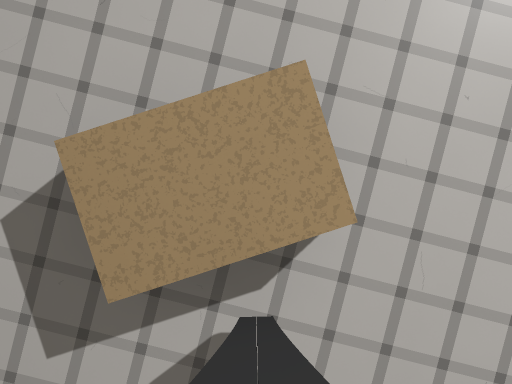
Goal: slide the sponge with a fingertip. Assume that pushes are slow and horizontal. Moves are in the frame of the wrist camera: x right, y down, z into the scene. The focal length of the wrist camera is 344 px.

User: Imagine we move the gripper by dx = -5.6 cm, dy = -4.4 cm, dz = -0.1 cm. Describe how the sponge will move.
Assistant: It slides, and turns clockwise by about 30° (seen from above).

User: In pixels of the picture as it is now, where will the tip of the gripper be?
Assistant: (122, 215)

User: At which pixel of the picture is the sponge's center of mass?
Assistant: (211, 182)
